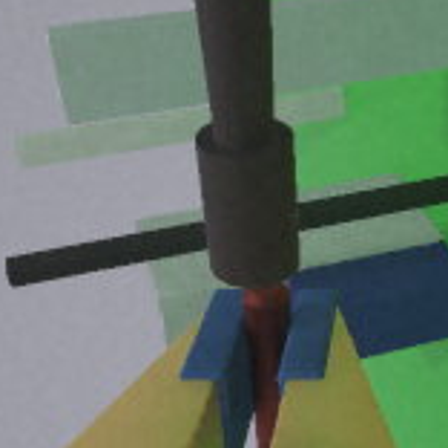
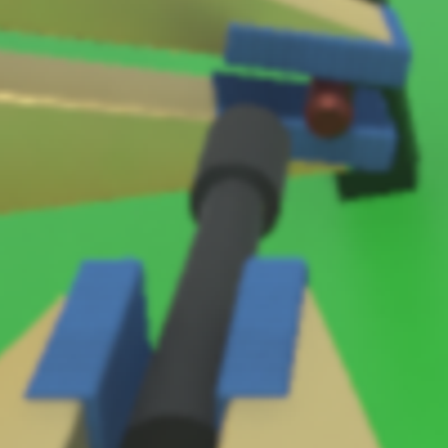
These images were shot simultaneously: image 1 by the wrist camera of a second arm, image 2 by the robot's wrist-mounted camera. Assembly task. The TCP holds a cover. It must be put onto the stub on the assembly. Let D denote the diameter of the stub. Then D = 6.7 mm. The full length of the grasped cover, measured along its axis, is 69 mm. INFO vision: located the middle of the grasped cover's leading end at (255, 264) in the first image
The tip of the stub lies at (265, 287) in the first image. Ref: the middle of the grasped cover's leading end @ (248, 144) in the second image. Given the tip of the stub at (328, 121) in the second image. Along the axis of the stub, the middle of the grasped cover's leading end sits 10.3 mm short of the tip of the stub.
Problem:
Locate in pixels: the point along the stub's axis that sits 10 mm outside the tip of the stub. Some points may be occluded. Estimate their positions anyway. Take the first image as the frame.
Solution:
(261, 225)
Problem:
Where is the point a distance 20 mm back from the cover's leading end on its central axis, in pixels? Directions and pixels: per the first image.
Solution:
(242, 115)
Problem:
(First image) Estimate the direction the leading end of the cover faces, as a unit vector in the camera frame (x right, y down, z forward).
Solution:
[-0.03, 0.79, 0.61]
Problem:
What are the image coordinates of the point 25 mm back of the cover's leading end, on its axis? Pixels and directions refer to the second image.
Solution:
(227, 235)
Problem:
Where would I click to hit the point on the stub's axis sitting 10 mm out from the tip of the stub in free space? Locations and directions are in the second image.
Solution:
(324, 152)
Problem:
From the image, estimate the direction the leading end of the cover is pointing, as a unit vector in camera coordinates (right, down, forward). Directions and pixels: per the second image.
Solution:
[-0.02, -0.51, 0.86]
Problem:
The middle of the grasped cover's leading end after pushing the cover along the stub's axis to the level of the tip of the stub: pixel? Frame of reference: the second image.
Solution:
(255, 112)
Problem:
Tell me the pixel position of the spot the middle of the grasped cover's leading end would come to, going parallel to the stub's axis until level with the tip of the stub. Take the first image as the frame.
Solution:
(261, 330)
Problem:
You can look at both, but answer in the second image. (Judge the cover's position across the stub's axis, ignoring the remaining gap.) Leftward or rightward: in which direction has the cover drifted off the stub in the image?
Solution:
Leftward
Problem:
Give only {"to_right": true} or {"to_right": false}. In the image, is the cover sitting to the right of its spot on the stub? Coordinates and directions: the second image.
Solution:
{"to_right": false}
